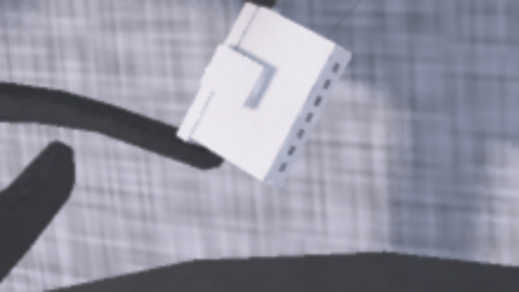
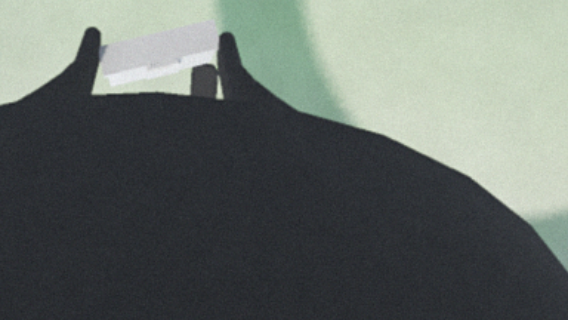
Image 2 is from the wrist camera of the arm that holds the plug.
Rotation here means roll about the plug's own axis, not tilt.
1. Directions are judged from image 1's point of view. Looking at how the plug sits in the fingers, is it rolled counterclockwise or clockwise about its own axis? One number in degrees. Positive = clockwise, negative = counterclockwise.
16

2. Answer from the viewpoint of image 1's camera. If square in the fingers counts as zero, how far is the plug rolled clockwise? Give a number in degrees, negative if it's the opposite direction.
16

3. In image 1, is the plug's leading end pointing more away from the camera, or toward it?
Toward

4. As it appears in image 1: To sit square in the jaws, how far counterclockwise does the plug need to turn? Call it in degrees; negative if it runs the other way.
16
